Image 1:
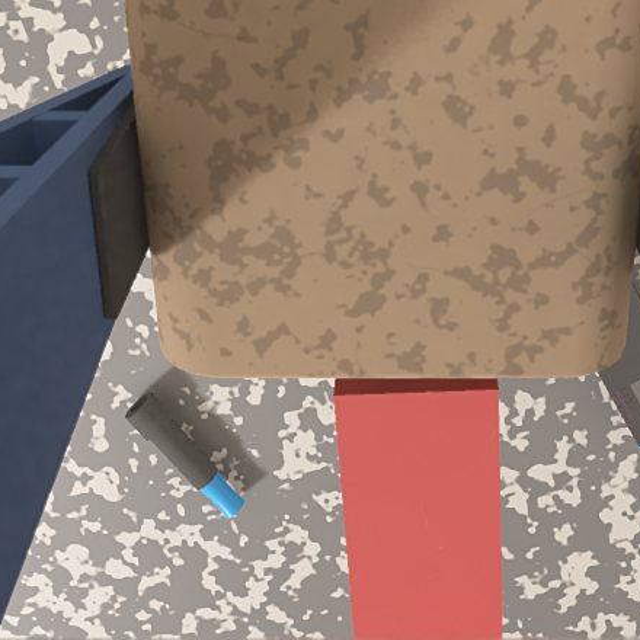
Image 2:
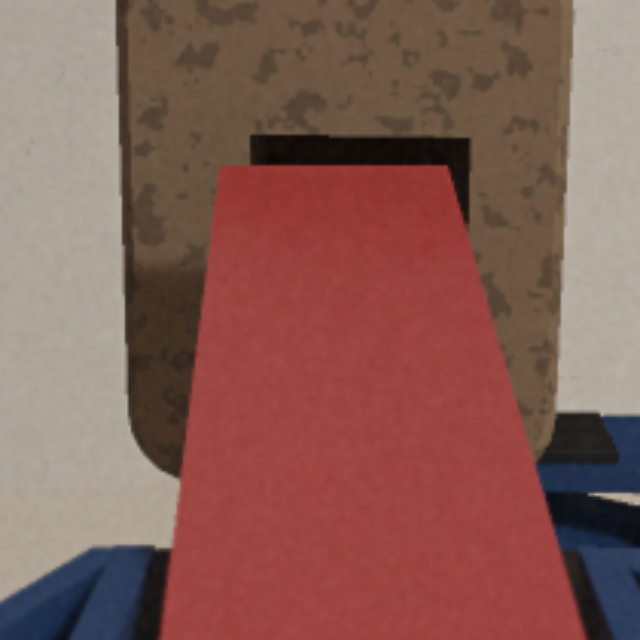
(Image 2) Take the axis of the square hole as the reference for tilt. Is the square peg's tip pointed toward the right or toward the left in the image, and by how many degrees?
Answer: Toward the left, 2°

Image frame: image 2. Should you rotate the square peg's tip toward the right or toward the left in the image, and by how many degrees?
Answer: Toward the right, 2°

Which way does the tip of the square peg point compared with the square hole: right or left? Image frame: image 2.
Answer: Left

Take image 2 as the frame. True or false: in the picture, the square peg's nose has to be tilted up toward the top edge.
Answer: False

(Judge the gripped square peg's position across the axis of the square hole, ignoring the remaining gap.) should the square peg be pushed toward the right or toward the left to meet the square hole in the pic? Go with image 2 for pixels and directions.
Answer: toward the right
